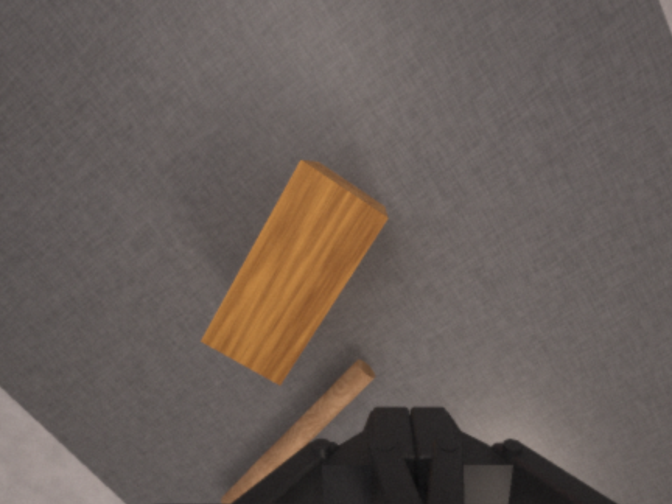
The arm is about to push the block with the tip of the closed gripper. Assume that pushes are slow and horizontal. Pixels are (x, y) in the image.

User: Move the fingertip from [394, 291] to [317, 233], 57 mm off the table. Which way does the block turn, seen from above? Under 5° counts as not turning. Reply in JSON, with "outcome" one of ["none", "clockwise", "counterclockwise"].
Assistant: {"outcome": "counterclockwise"}
